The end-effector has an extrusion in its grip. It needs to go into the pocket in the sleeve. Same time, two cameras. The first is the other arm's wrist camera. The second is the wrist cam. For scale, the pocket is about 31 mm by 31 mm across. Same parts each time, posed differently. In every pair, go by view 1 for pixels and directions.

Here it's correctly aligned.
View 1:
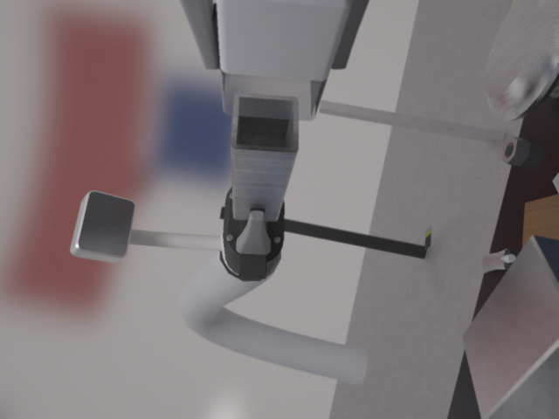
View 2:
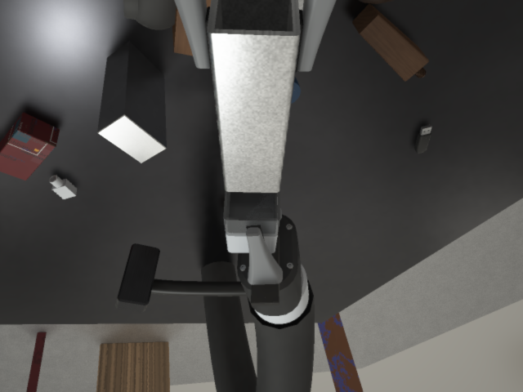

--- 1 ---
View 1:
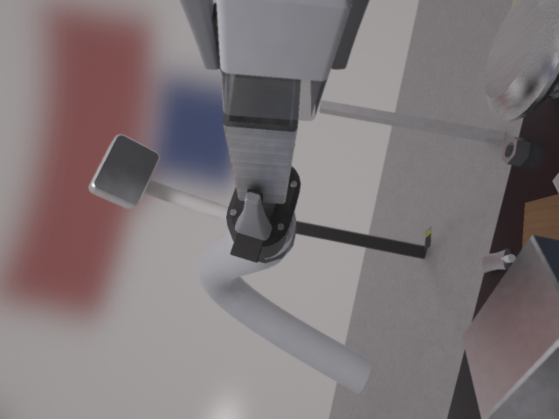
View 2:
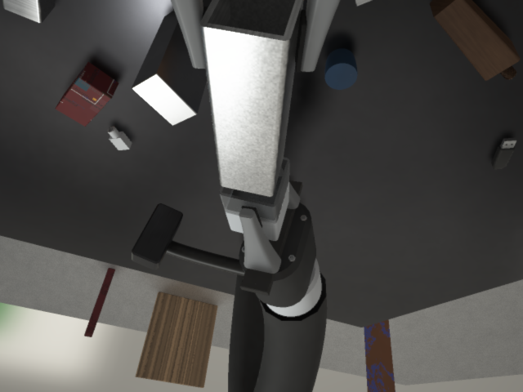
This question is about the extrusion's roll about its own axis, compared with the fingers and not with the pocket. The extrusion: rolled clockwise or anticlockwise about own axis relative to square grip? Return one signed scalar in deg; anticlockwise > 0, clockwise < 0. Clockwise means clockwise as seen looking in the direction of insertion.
-13

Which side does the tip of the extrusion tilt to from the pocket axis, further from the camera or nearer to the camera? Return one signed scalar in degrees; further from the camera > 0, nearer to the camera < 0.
-4

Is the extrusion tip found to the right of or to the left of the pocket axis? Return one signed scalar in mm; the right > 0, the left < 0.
-2
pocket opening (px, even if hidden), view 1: (270, 80)

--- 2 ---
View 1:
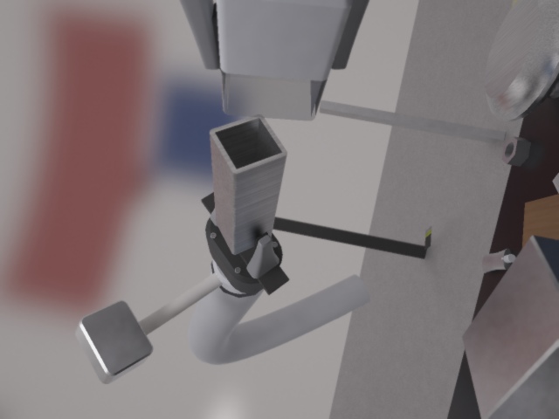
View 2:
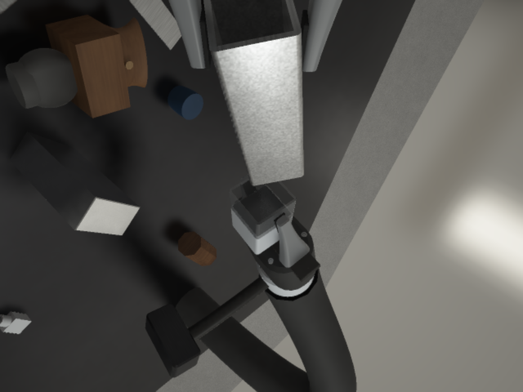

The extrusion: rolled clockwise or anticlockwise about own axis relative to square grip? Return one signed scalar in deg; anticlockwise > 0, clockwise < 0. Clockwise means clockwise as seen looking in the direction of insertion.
9

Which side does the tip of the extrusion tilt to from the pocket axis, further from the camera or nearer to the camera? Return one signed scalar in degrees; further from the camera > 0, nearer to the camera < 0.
10

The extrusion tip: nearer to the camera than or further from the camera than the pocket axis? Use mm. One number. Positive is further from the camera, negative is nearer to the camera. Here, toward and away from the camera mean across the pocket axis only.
0

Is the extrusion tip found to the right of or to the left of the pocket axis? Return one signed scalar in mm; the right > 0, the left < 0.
-7
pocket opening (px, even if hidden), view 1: (270, 80)

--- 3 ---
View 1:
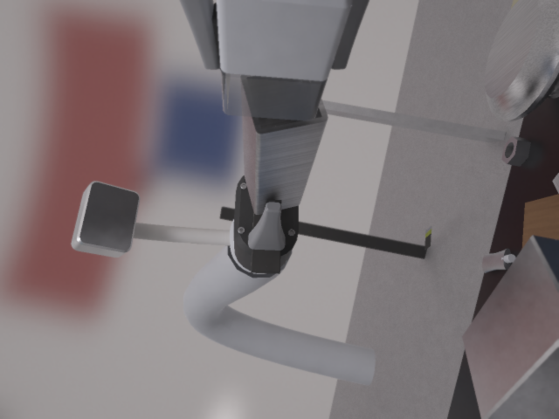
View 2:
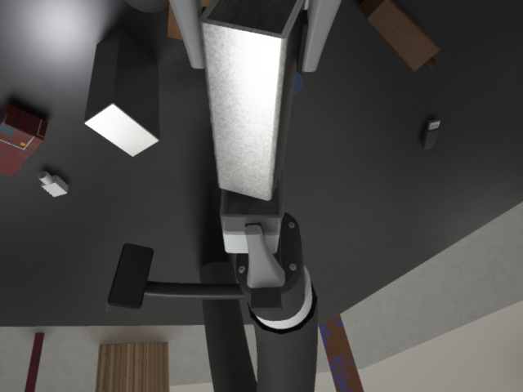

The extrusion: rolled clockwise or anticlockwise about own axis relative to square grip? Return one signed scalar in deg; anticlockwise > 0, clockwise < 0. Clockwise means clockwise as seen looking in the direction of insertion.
-16

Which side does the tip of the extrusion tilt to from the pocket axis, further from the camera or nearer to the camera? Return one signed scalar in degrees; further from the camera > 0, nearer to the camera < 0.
0

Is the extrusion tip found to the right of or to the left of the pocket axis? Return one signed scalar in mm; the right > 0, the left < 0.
6
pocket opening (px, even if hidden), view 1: (270, 80)

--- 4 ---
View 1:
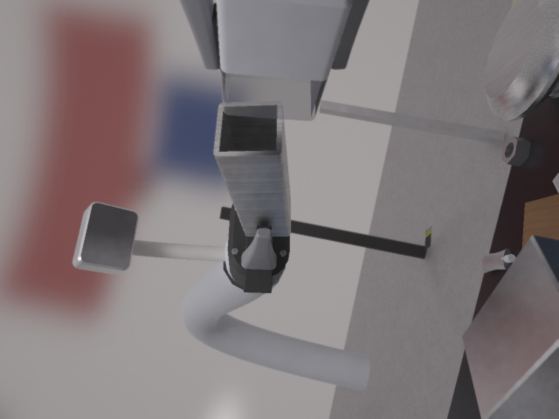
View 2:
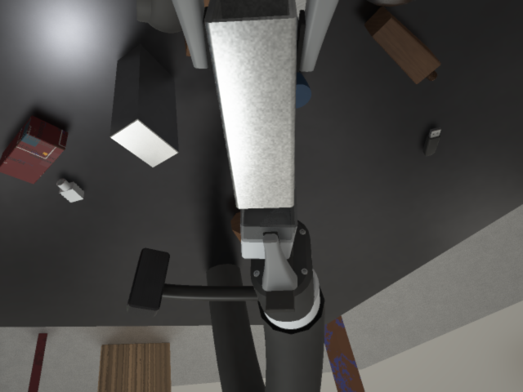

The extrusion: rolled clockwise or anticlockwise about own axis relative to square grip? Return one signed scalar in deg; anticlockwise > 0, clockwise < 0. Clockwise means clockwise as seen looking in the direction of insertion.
0

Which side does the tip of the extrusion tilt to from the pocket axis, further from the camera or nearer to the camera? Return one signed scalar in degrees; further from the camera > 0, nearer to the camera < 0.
5

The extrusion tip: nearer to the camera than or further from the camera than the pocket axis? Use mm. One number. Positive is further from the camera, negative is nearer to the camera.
-4

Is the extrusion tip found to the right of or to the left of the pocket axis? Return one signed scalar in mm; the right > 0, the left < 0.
-7
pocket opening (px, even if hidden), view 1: (270, 80)

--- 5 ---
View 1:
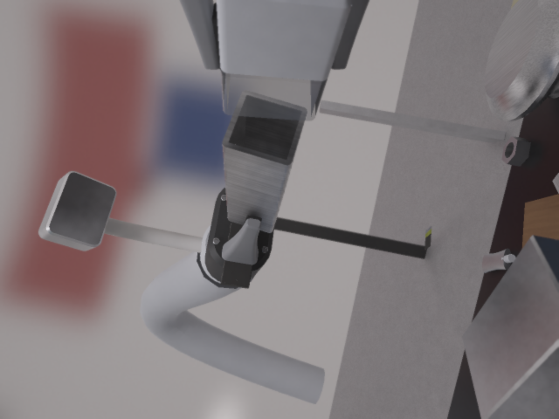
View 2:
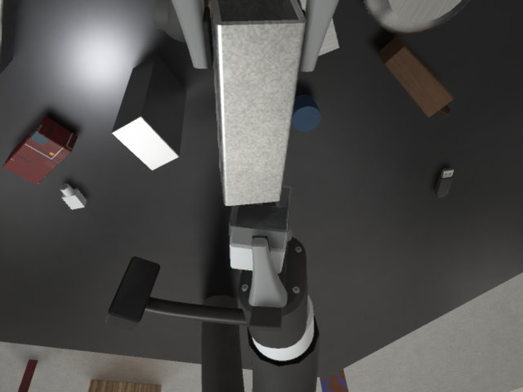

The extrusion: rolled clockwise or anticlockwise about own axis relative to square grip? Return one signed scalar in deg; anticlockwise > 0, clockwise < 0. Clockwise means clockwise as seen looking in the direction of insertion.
9

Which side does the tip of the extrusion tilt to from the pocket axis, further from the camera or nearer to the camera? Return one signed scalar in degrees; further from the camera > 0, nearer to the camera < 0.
0

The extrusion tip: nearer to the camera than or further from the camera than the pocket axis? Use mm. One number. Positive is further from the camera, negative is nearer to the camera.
-8
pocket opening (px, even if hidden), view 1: (270, 80)
